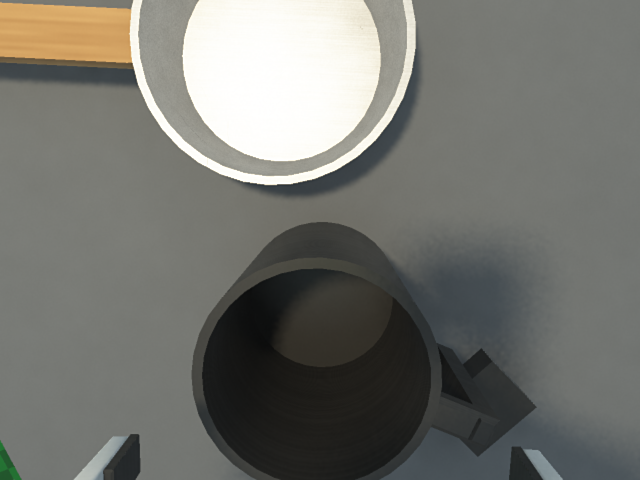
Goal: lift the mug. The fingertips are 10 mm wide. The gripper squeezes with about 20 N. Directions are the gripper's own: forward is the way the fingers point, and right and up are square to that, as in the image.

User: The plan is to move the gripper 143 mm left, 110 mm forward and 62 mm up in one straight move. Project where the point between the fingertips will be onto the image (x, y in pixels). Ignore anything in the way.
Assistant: (12, 175)

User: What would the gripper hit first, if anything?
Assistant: The mug
